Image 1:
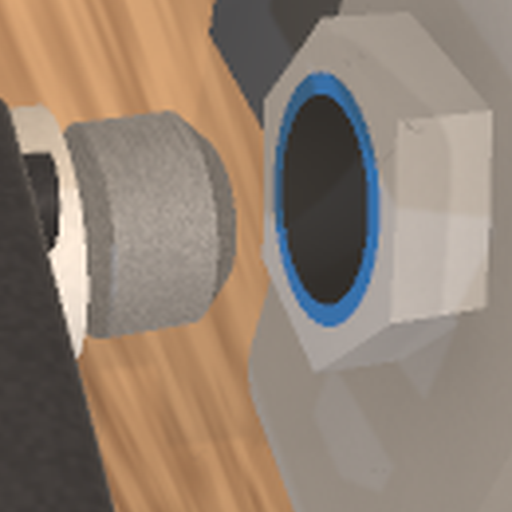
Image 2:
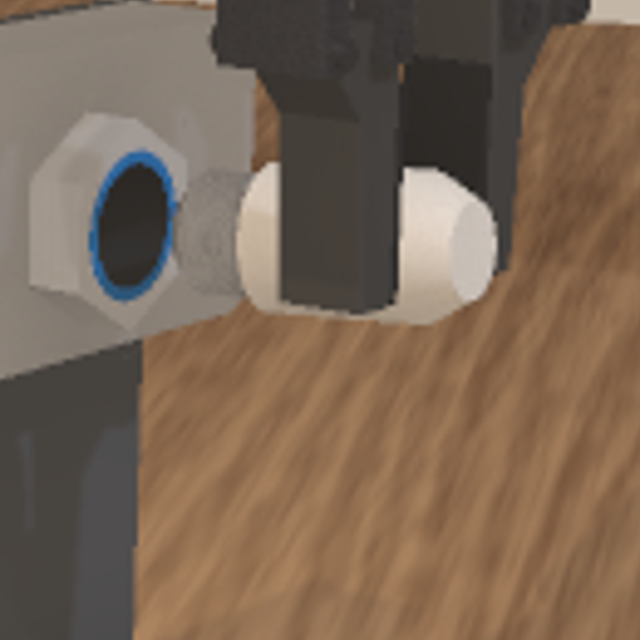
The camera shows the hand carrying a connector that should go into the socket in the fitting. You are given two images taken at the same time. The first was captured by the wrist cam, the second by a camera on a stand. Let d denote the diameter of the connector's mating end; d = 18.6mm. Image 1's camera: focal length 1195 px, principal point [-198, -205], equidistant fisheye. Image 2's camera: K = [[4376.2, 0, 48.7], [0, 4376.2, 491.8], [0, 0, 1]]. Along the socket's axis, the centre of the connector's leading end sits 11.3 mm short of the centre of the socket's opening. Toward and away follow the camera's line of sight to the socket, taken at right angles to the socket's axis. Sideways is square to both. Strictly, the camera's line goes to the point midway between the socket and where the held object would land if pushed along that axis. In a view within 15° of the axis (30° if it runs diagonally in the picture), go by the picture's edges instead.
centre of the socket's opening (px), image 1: [322, 199]
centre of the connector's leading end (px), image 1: [208, 212]
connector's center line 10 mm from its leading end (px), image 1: [97, 229]
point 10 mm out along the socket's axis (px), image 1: [218, 209]
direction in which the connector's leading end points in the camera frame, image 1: [1.00, -0.07, 0.05]
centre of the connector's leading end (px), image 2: [194, 231]
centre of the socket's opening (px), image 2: [133, 226]
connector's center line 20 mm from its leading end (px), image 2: [310, 239]
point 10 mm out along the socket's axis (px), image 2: [188, 235]
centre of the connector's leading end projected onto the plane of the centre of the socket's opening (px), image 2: [131, 221]
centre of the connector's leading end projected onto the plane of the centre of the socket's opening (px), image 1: [326, 201]

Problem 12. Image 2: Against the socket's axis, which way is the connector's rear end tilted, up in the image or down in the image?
up

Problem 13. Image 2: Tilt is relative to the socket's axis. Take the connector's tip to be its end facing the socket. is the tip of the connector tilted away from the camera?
no

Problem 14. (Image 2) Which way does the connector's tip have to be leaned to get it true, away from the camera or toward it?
Away

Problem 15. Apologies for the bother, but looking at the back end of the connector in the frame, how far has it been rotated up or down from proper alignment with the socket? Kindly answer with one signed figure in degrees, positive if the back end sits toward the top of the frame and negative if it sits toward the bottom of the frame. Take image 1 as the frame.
-5°

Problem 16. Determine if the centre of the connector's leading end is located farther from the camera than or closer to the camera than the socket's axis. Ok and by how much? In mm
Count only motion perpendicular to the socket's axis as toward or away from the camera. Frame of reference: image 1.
1 mm closer
